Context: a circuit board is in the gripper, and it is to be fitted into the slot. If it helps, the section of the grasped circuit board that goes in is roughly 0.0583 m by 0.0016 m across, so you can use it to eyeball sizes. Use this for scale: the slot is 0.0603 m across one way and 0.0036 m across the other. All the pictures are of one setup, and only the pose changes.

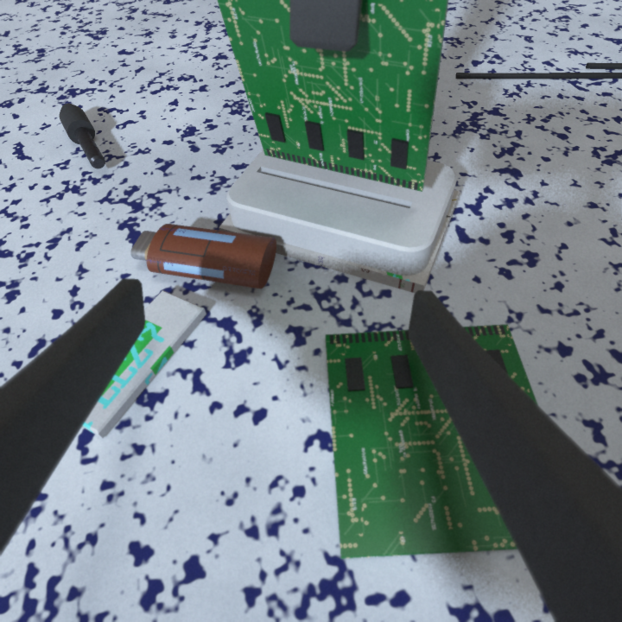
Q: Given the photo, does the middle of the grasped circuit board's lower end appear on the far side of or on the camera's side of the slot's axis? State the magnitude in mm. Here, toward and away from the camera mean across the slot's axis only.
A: Camera's side, 3 mm
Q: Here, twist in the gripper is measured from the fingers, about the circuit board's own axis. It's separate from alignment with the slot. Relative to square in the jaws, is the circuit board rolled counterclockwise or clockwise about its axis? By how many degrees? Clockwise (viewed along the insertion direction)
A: Clockwise, 14°
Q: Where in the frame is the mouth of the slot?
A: (331, 186)
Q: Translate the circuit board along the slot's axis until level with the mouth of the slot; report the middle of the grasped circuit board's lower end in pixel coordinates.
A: (340, 192)
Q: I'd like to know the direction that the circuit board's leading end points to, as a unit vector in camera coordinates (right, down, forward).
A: [0.13, 0.42, 0.90]

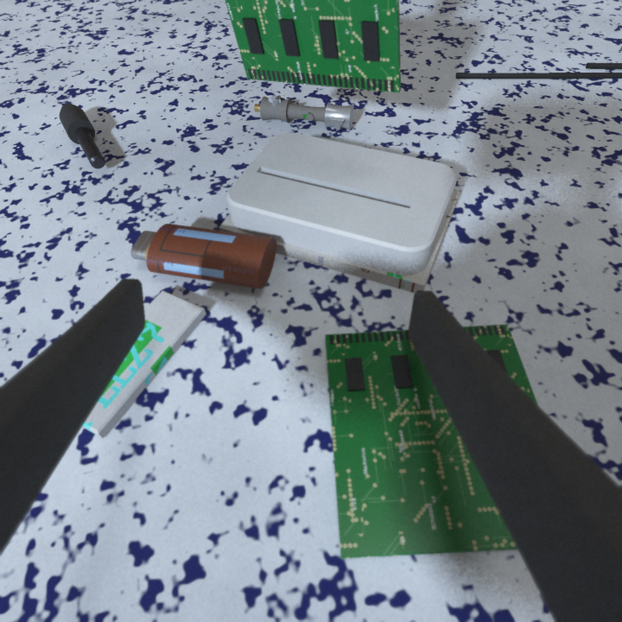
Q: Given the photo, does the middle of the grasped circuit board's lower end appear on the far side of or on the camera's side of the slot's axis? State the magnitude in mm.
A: Far side, 18 mm
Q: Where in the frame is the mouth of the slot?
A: (331, 186)
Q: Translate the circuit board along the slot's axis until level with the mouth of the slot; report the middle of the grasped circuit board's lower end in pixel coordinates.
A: (320, 157)
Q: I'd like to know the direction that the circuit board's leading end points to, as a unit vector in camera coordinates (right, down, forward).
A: [0.17, 0.58, 0.79]

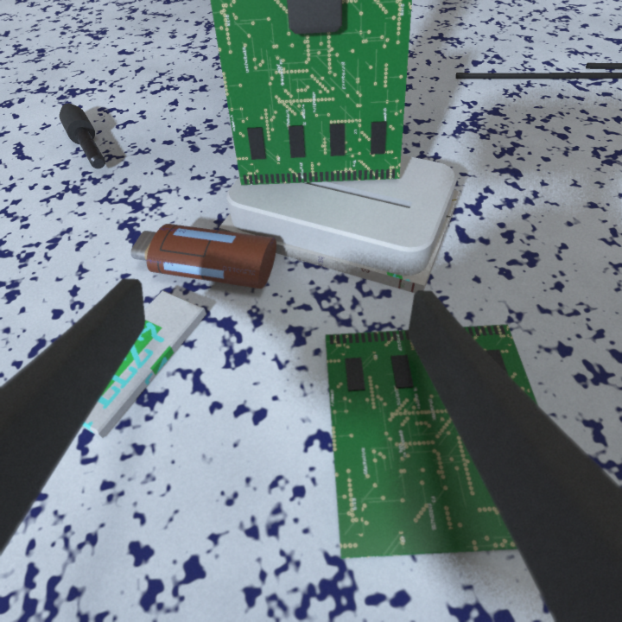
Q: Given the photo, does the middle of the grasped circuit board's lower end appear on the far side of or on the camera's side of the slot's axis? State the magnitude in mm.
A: Far side, 2 mm
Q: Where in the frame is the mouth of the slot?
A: (331, 186)
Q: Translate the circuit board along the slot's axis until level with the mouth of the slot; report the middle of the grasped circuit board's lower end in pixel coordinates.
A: (319, 183)
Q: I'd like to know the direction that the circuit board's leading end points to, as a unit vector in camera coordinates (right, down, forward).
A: [0.06, 0.76, 0.65]

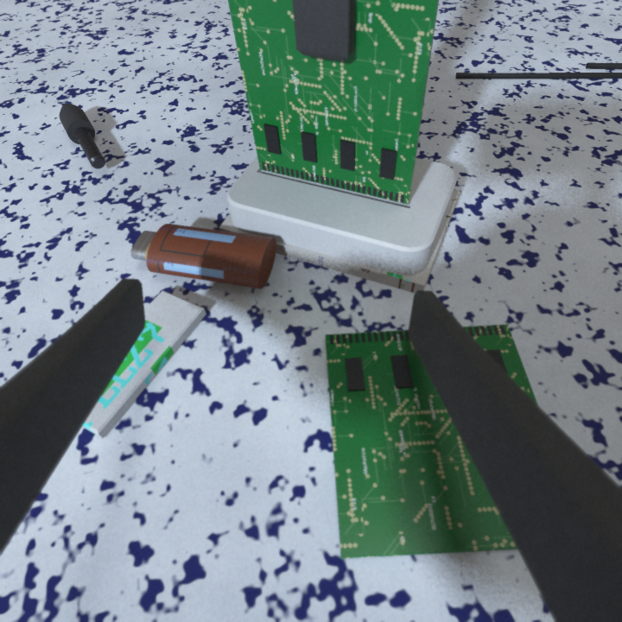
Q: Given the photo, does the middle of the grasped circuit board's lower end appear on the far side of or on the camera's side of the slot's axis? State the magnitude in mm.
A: 0 mm
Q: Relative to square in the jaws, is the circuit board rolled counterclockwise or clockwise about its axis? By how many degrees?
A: 0°
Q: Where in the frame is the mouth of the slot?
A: (331, 186)
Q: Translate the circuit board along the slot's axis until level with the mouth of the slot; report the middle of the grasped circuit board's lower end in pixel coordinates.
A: (331, 186)
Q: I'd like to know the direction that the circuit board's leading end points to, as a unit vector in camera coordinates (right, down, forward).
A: [0.06, 0.57, 0.82]

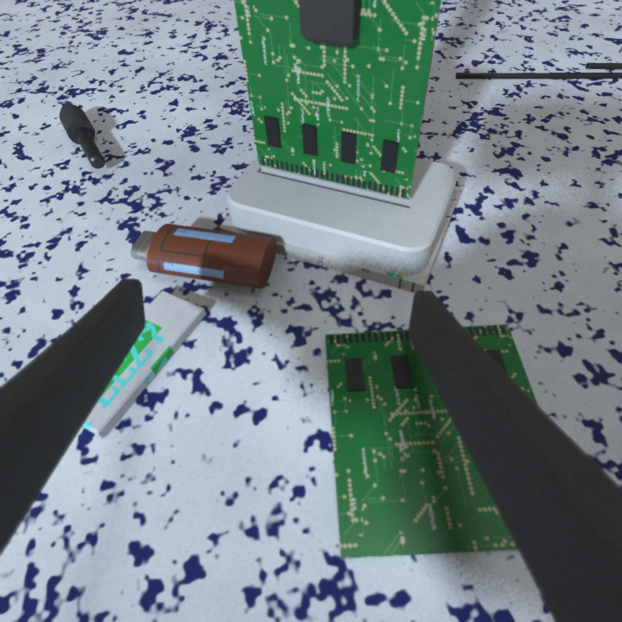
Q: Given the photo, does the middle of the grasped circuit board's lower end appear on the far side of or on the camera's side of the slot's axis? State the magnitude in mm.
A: 0 mm
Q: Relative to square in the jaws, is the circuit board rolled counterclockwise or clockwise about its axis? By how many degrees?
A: 0°
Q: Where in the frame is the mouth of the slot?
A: (331, 186)
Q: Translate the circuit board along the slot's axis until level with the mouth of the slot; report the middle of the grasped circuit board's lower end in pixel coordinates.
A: (331, 186)
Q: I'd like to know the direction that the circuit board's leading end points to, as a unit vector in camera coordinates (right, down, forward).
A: [0.04, 0.61, 0.79]

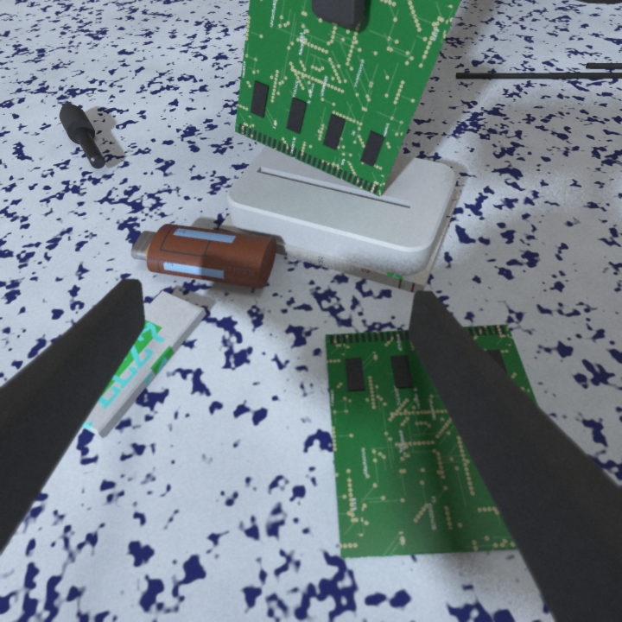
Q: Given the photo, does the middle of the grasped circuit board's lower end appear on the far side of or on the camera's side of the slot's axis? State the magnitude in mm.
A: Far side, 4 mm
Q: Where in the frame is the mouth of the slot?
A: (331, 186)
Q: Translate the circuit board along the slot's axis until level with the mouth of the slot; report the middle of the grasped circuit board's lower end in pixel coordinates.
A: (307, 180)
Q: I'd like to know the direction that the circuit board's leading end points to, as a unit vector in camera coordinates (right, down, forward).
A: [-0.23, 0.64, 0.73]

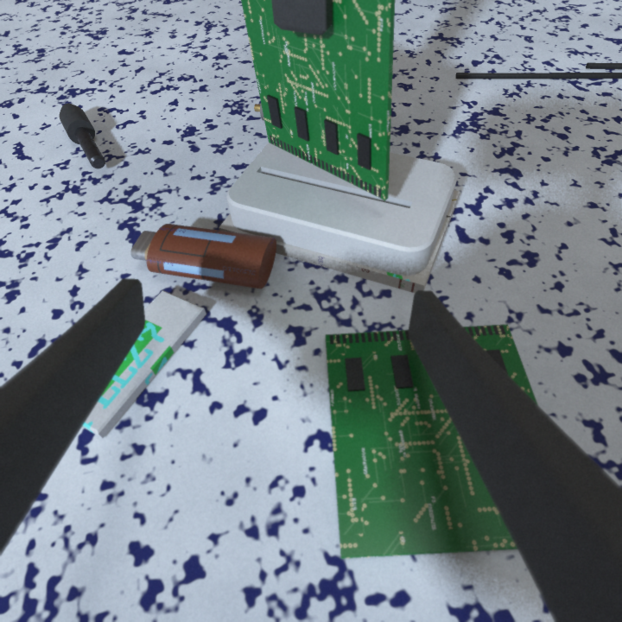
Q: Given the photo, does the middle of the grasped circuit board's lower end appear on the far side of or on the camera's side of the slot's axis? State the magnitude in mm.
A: Far side, 3 mm
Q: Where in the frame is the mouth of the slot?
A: (331, 186)
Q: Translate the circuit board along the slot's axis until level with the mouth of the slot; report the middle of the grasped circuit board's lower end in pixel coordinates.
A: (323, 181)
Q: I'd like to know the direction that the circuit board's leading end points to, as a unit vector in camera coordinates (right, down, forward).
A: [0.10, 0.62, 0.78]

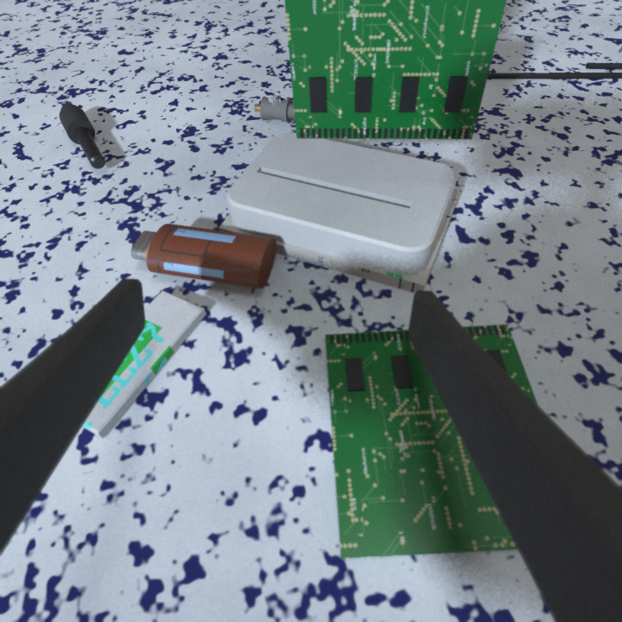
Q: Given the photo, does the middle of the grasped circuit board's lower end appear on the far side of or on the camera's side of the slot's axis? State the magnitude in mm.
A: Far side, 3 mm
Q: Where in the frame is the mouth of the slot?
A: (331, 186)
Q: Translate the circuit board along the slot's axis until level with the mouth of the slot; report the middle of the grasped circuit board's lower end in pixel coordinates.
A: (378, 182)
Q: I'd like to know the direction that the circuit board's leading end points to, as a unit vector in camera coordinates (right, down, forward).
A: [0.05, 0.60, 0.79]
